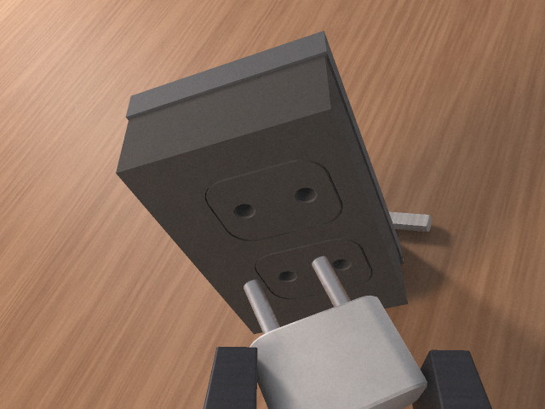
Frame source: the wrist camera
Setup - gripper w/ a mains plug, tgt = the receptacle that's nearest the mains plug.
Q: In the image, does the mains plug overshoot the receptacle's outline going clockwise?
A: Yes.

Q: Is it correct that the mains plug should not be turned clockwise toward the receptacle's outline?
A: Yes

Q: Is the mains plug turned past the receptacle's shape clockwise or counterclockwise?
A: clockwise

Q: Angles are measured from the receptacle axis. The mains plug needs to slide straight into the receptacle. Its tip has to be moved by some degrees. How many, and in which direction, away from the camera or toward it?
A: 5 degrees, away from the camera.

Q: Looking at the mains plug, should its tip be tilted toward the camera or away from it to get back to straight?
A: away

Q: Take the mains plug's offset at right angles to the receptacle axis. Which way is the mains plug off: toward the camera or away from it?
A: Toward the camera, 3 mm.

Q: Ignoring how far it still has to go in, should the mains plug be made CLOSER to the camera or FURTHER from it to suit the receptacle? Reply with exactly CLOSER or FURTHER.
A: FURTHER

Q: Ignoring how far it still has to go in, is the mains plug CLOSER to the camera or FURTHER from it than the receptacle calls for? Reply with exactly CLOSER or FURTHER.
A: CLOSER

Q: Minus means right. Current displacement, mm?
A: -2 mm

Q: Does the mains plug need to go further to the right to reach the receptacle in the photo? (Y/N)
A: N

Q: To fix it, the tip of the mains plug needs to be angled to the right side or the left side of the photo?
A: It needs to be angled to the right side.
